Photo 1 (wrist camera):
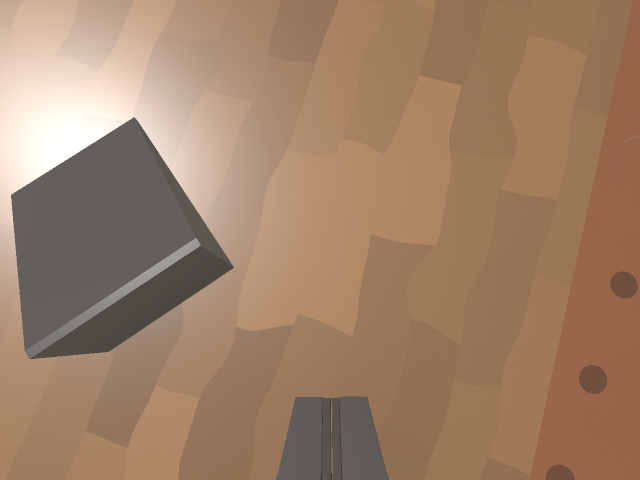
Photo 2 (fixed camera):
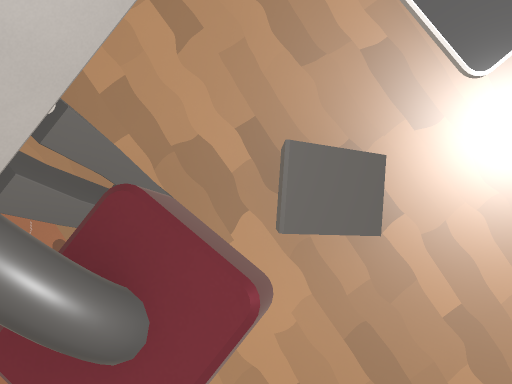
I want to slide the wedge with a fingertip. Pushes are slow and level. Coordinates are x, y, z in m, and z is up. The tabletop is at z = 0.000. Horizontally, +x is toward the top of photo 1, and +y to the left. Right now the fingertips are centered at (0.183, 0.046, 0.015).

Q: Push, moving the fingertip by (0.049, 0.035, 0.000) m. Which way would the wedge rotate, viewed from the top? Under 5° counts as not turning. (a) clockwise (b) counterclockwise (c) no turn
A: b

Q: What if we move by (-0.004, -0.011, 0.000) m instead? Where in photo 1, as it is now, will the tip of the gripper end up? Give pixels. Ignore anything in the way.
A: (376, 454)
